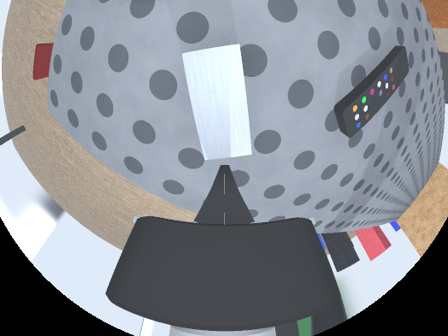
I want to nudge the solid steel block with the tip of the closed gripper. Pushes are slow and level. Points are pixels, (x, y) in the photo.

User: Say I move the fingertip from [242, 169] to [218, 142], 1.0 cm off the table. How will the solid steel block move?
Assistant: It slides, and turns clockwise by about 10° (seen from above).
